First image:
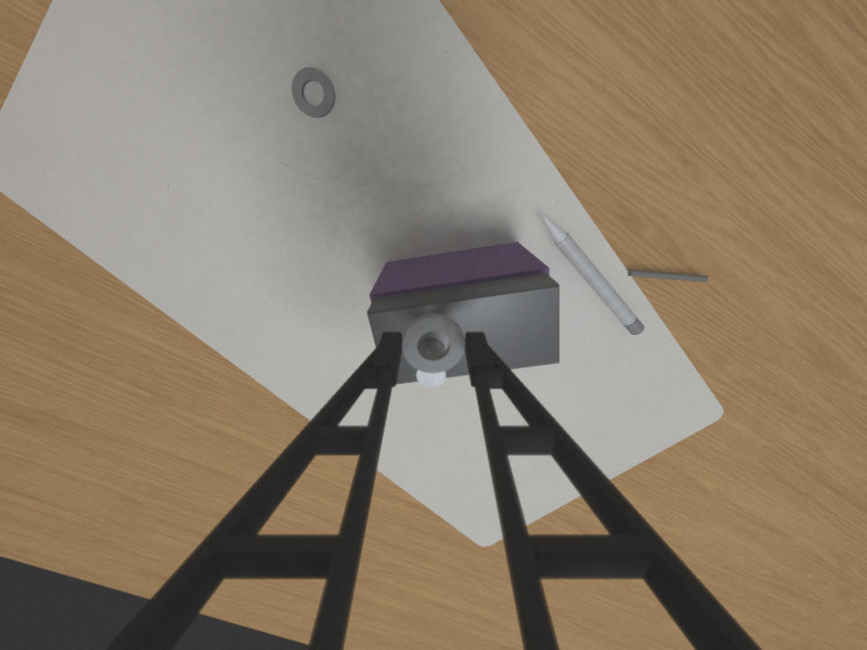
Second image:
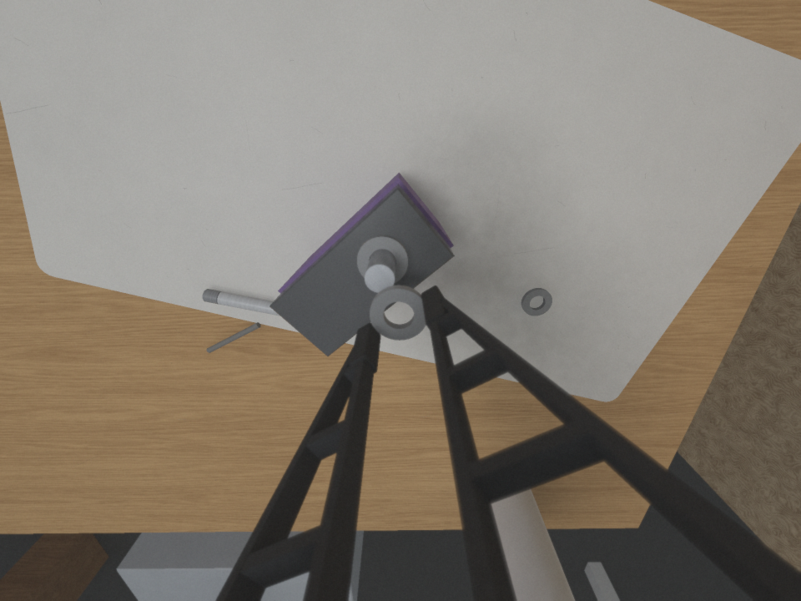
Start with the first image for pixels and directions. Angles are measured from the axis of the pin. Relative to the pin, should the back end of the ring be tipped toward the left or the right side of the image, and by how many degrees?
Toward the left side, 3 degrees

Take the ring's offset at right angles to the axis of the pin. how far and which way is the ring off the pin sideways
1 mm right

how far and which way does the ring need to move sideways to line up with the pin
1 mm left

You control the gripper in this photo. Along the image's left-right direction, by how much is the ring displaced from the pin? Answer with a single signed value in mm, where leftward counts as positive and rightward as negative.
-1 mm

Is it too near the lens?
Yes

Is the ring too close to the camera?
Yes.

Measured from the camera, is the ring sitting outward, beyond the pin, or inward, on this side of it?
Inward
